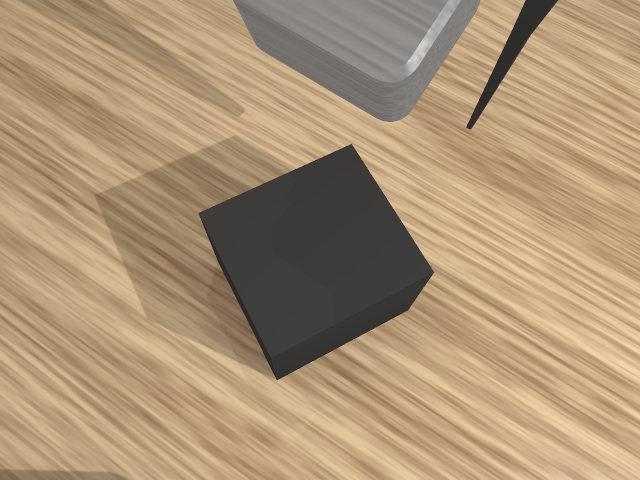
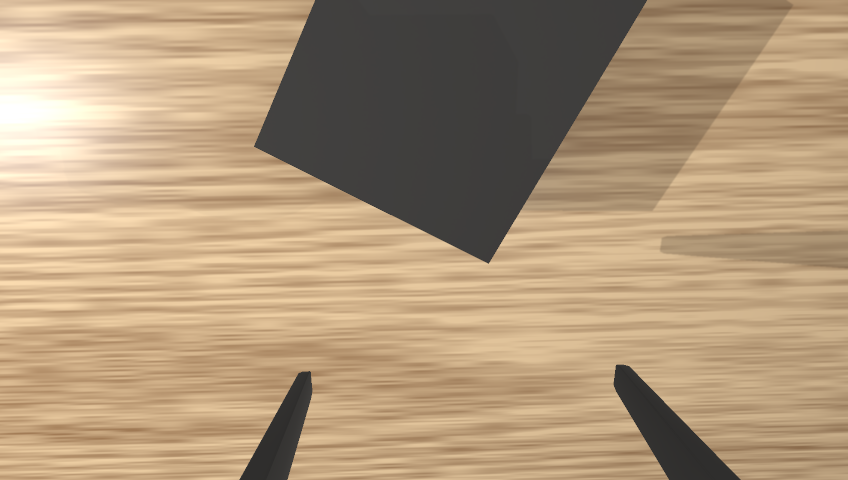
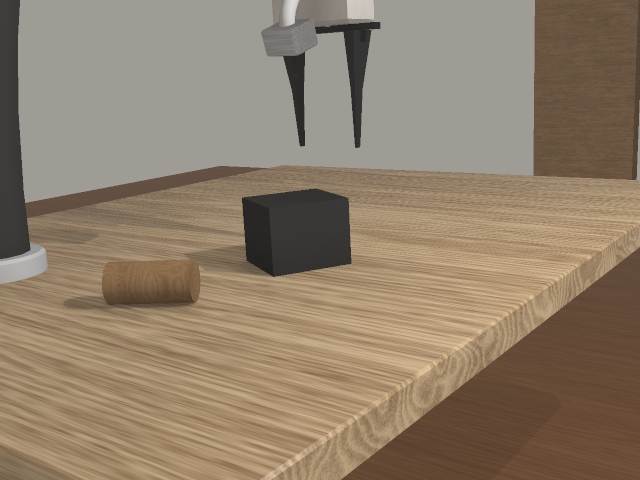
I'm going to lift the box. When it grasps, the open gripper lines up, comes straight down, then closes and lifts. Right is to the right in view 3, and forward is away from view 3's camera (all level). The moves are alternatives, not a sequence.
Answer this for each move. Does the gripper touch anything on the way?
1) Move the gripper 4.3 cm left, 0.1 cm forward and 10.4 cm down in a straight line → Yes.
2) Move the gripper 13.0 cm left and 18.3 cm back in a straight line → No.
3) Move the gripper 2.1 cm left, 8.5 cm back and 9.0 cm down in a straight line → Yes.
